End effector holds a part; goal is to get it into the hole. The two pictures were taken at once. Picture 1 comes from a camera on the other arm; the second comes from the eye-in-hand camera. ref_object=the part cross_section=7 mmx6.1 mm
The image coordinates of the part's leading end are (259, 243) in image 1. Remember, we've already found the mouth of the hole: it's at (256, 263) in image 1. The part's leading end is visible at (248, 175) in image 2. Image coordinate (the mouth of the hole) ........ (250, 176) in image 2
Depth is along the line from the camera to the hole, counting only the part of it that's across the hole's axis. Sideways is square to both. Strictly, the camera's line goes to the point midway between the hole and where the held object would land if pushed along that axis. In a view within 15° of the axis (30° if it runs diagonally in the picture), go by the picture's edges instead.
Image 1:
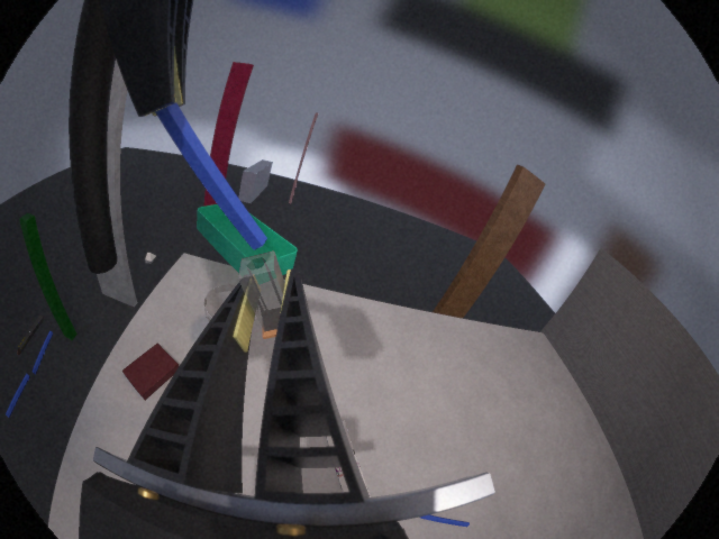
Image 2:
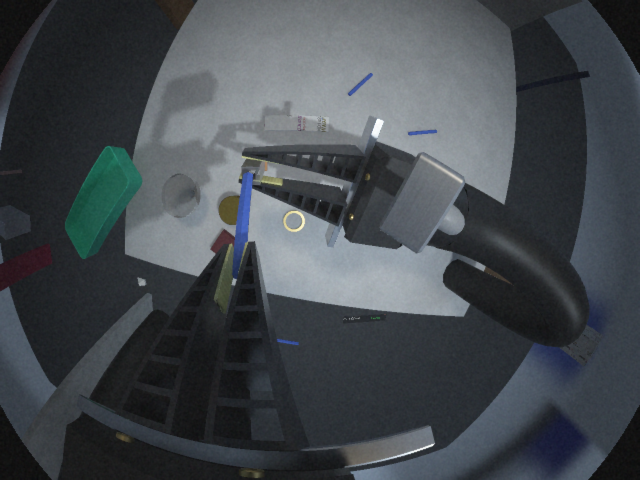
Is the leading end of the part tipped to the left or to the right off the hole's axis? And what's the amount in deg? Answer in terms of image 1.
Right, 17°
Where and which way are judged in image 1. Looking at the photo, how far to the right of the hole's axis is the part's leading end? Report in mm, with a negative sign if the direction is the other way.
+3.4
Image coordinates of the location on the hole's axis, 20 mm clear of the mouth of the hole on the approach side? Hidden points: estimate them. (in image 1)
(238, 213)
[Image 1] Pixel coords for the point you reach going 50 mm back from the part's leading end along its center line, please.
(171, 117)
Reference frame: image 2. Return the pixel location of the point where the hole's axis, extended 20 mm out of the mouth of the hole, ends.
(244, 189)
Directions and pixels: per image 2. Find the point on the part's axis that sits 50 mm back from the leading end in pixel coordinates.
(241, 243)
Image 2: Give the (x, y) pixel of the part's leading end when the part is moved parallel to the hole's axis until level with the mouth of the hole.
(250, 171)
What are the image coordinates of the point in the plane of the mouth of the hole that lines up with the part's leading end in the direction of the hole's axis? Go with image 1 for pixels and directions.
(265, 261)
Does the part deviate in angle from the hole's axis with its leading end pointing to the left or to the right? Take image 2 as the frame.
Left
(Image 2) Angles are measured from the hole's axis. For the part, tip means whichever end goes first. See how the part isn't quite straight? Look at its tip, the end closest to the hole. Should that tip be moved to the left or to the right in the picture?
Right
